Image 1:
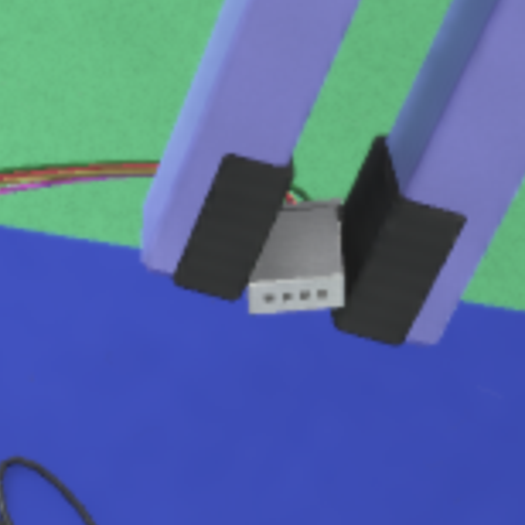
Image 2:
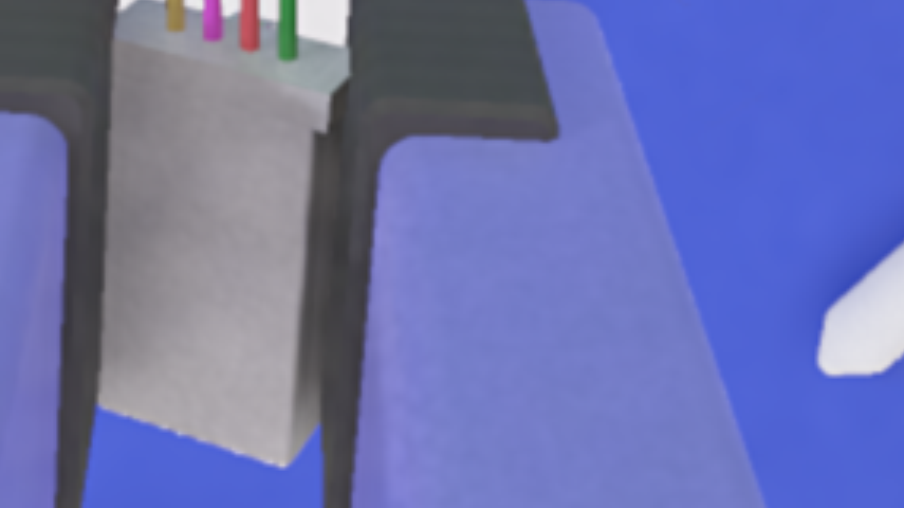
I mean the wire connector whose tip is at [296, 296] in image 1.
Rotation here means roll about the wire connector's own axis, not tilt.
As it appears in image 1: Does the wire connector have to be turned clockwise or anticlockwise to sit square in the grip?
clockwise
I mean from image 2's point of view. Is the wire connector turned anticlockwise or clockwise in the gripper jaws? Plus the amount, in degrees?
23.8 degrees clockwise
